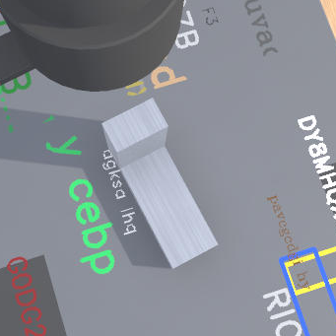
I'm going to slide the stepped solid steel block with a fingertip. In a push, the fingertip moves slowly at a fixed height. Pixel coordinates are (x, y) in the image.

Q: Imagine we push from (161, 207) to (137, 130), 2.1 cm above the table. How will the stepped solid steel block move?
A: It slides along with almost no turn.
